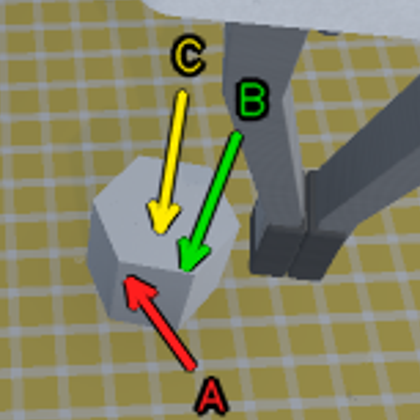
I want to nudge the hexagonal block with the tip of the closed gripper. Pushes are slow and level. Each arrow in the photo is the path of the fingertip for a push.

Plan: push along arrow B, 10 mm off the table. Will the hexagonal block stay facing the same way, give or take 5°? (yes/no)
no
